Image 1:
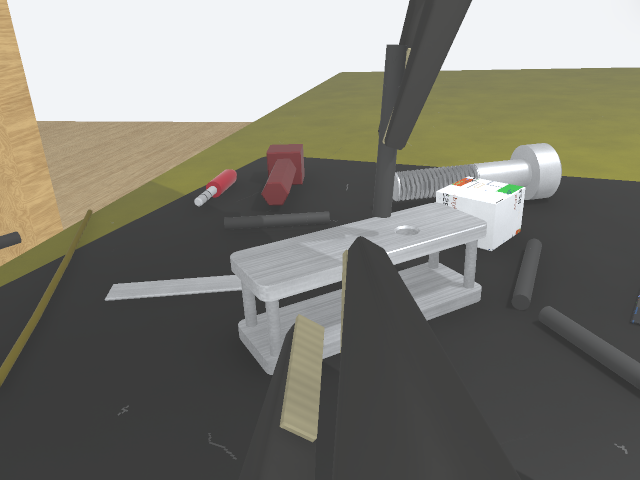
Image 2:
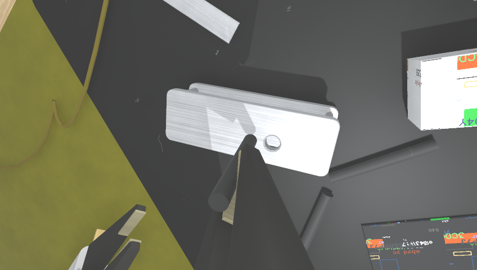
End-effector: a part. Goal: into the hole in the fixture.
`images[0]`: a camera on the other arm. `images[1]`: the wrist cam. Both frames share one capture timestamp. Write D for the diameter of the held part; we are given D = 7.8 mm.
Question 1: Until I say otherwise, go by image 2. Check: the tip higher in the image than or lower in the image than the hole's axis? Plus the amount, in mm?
3.8 mm higher
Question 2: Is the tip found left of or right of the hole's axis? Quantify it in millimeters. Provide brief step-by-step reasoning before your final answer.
Tip at [250, 140], hole at [272, 143]
Gap along the axis ≈ 9.0 mm
Pushed straight in, it lands at [254, 135]
Its miss has a component of 18.1 px left
Scale that way ≈ 1.59 px/mm
Offset = 18.1 / 1.59 = 11.4 mm
Answer: 11.4 mm left
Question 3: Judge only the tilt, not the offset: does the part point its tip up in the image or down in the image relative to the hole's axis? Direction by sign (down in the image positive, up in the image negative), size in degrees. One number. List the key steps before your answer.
Tip at [250, 140]
50 mm back along its center line: [230, 179]
If it were straight, that would be at [219, 176]
The difference has a component of 1.8 px down in the image
At about 2.13 px/mm, that's 1.8 / 2.13 = 0.8 mm
Its tail end leans asin(0.8 / 50) = 1° that way, so its tip points up in the image
Answer: -1
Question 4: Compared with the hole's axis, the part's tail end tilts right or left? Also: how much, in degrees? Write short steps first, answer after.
Tip at [250, 140]
50 mm back along its center line: [230, 179]
If it were straight, that would be at [219, 176]
The difference has a component of 10.3 px right
At about 2.24 px/mm, that's 10.3 / 2.24 = 4.6 mm
Its tail end leans asin(4.6 / 50) = 5° that way, so its tip points left
Answer: 5° right
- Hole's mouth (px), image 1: [406, 230]
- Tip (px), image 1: [381, 215]
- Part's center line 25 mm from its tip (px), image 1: [386, 156]
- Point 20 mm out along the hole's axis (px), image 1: [408, 186]
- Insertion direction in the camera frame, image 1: [0.04, 0.92, 0.39]
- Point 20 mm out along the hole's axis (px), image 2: [265, 155]
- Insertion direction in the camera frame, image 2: [0.32, -0.29, 0.90]
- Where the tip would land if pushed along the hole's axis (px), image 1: [381, 234]
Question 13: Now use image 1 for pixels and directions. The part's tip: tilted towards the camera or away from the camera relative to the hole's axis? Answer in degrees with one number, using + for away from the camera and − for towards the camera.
-3
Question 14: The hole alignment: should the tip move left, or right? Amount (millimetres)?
10.8 mm right
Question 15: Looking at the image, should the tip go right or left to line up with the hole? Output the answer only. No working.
Right
